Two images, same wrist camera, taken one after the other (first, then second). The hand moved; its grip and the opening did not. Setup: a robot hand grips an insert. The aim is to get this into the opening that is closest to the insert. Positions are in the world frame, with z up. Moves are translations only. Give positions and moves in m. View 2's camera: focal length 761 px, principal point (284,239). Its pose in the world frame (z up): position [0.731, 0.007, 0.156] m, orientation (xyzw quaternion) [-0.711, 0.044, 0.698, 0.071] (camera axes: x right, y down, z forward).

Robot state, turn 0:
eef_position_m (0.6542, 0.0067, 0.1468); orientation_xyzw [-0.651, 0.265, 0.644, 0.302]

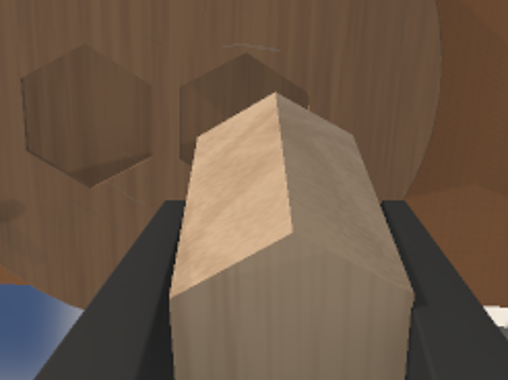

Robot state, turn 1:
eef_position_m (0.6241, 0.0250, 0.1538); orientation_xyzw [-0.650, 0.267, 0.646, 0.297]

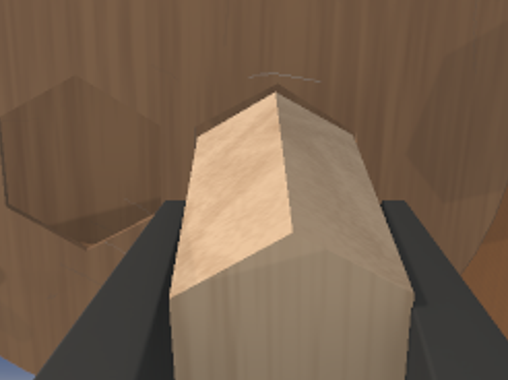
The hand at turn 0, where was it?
(0.6542, 0.0067, 0.1468)
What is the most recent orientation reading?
[-0.650, 0.267, 0.646, 0.297]
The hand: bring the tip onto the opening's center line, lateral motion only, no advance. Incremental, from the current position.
(-0.0009, -0.0014, 0.0003)
